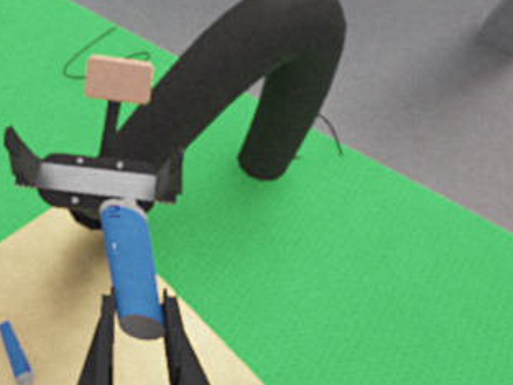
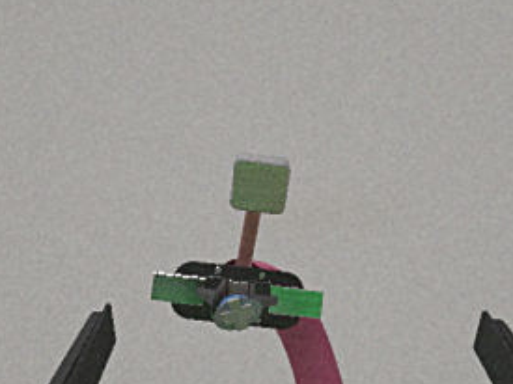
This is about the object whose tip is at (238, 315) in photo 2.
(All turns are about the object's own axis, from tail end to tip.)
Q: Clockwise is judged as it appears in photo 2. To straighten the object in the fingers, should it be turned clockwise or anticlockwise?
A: Clockwise
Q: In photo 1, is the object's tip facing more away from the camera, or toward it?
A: Away
